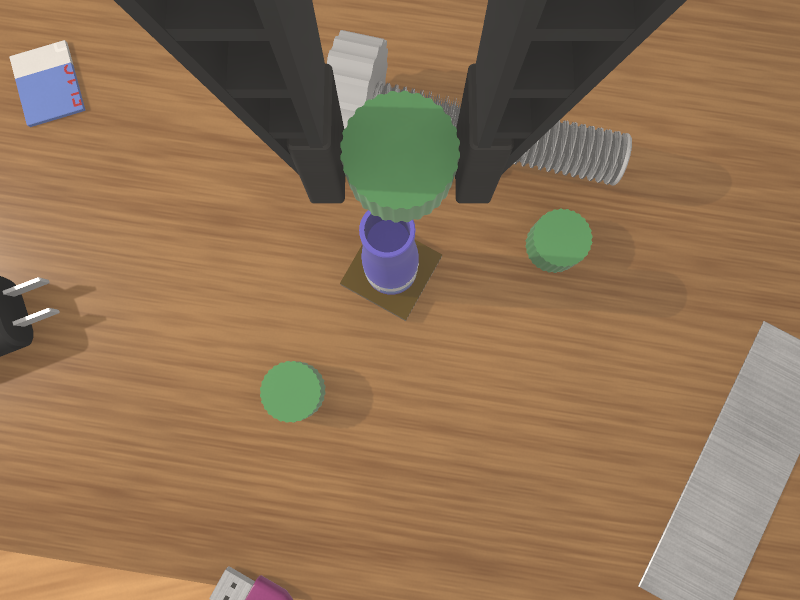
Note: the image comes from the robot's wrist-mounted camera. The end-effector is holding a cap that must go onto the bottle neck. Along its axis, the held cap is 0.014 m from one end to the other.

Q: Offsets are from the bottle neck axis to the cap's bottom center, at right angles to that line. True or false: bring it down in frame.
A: True
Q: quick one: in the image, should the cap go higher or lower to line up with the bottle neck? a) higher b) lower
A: b
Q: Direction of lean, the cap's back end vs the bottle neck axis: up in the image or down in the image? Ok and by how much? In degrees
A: 4.5° down
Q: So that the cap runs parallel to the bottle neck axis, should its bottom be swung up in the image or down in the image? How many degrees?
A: 4.5° down
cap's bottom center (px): (400, 169)
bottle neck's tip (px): (387, 229)
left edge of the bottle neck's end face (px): (359, 229)
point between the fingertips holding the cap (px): (400, 168)
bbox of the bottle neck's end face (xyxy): [359, 202, 415, 257]
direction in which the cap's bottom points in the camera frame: [0.01, 0.04, 1.00]
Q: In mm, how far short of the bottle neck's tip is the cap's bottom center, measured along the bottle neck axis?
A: Can't tell exactly from nearly end-on: about 40 to 58 mm. A look from the side would help.
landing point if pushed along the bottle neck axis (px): (400, 221)
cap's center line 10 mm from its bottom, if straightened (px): (400, 152)
